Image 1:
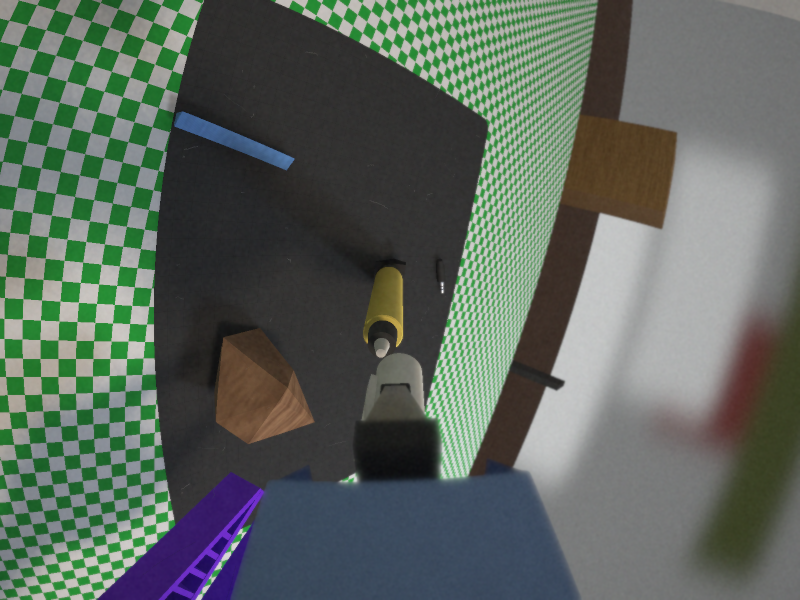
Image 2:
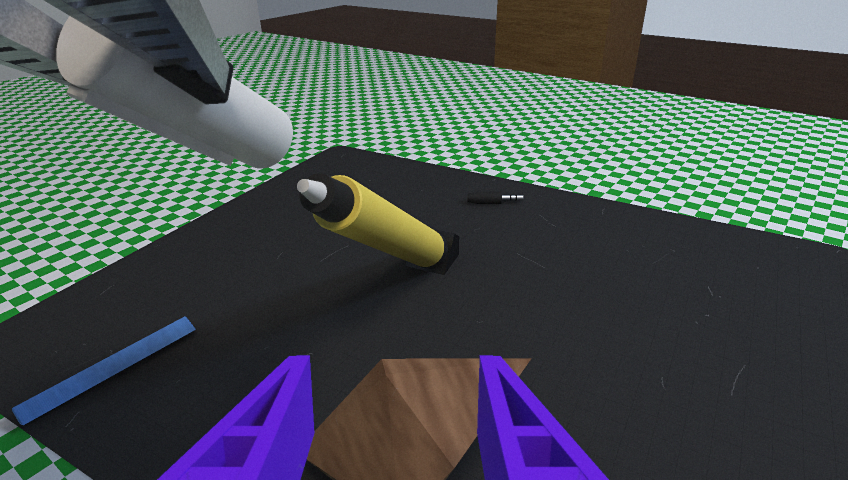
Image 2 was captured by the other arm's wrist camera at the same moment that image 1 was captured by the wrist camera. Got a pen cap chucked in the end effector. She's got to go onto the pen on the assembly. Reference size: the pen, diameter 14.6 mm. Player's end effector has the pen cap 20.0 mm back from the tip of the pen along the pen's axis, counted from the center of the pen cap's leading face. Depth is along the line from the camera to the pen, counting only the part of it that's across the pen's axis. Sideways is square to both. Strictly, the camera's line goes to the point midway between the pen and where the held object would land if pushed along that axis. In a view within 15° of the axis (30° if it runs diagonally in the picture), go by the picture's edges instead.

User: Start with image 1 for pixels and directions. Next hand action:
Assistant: Shift the pen cap 8.1 mm to the left and 1.7 mm further from the camera. Then push it straight on.
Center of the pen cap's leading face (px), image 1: (399, 373)
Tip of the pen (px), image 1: (380, 353)
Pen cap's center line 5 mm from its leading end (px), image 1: (399, 379)
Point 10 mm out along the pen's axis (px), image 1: (379, 363)
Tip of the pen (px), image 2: (303, 185)
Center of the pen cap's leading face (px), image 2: (265, 137)
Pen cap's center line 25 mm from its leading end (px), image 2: (203, 102)
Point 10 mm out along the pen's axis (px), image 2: (285, 176)
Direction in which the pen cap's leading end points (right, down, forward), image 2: [0.34, 0.15, 0.93]
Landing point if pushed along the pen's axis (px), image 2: (303, 160)
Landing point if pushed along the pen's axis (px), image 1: (399, 350)

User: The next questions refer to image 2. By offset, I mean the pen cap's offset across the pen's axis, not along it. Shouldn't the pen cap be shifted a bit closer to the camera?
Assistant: Yes

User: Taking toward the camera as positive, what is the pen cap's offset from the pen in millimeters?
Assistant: -4.3 mm
